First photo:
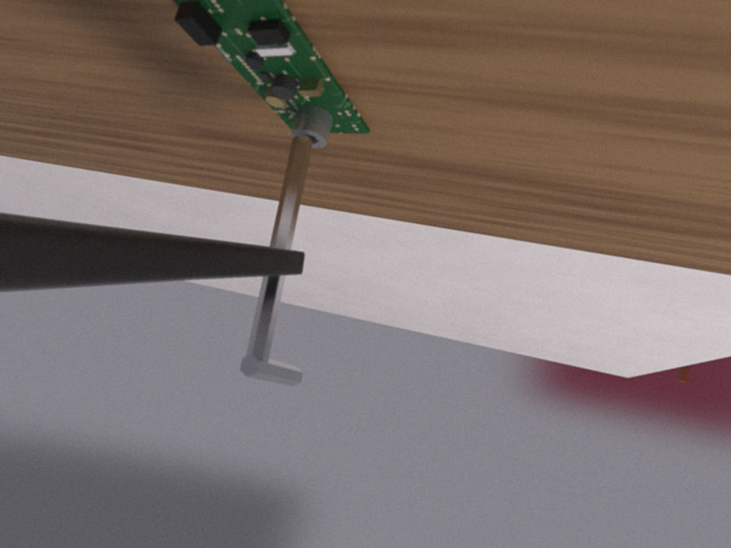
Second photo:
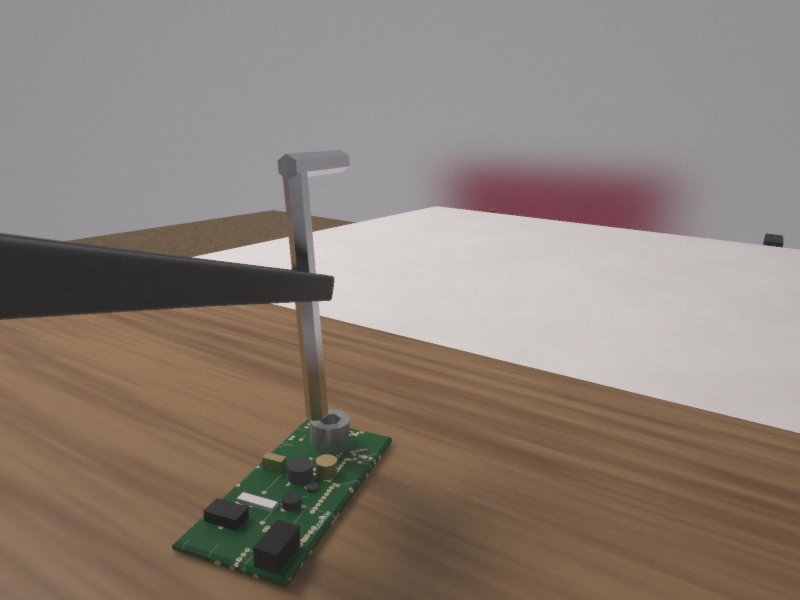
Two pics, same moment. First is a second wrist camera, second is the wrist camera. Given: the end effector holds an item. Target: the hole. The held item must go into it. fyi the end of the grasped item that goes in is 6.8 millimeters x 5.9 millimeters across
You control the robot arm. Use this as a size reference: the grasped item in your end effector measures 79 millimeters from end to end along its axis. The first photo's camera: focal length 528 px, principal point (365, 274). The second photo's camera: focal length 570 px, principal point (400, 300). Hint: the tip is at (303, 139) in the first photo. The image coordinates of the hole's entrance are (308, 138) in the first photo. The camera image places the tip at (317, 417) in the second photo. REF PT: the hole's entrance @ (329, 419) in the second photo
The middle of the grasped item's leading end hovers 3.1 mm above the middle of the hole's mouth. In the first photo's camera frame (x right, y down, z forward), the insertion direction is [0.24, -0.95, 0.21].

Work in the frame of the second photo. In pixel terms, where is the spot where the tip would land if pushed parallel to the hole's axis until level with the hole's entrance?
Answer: (317, 426)

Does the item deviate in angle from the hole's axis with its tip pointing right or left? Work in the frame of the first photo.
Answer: left

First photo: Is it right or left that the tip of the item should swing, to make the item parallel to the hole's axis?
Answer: right

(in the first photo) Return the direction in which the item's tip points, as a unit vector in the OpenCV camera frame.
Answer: [0.16, -0.96, 0.24]

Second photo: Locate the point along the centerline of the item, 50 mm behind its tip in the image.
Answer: (302, 257)

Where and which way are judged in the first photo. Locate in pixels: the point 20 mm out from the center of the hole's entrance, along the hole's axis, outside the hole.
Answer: (293, 192)

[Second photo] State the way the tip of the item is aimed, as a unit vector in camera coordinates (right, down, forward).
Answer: [0.05, 0.96, 0.27]

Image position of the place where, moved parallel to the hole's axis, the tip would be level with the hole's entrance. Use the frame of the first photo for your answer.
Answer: (305, 130)

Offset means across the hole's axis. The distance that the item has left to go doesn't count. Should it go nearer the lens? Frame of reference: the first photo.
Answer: No

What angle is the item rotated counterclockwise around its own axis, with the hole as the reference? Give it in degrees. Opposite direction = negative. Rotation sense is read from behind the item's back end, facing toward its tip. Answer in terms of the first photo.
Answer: -3.0

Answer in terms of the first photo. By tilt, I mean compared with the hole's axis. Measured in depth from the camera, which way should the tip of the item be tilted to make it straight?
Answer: Toward the camera

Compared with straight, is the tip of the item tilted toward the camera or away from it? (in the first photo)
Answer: The tip is tilted 2.7° away from the camera.

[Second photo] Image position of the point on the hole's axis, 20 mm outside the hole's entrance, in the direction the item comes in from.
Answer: (329, 361)

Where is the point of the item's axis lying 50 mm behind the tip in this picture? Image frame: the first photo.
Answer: (272, 284)

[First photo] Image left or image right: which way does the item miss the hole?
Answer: Image left

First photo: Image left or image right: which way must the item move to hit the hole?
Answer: Image right
